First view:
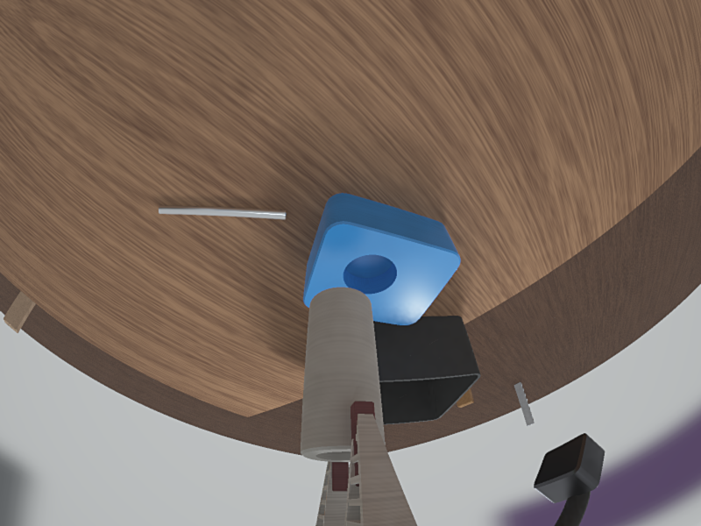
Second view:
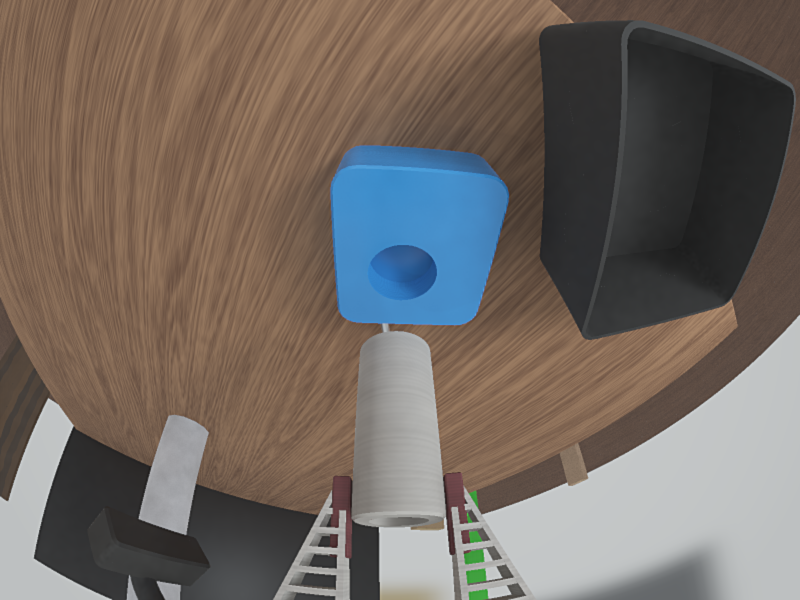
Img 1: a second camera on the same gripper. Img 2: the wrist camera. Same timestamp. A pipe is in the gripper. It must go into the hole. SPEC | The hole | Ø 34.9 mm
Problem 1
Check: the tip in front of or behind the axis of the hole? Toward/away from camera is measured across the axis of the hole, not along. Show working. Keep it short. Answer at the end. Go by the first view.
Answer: The first view: tip at [340, 308], hole at [370, 275]
The second view: tip at [395, 354], hole at [402, 274]
Let g be the gap along the axis, d the offset away from the first view's camera, and s the offset to the right in the first view
s ≈ -18.4 mm
In the first view it looks 15.4 mm out along the axis: 0.7 g + 0.72 d + 0.05 s = 15.4
In the second view it looks -5.4 mm across the axis (right is positive): 0.96 d - 0.27 s = -5.4
Solving: g = 34.4 mm, d = -10.8 mm
Final answer: in front
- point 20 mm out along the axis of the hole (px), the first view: [373, 299]
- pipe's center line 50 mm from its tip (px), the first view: [341, 397]
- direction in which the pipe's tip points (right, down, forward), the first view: [-0.03, -0.67, 0.74]
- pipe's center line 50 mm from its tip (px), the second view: [397, 456]
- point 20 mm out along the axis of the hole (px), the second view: [403, 300]
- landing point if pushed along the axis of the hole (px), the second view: [394, 305]
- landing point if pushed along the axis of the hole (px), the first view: [340, 265]

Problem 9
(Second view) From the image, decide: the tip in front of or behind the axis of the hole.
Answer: behind
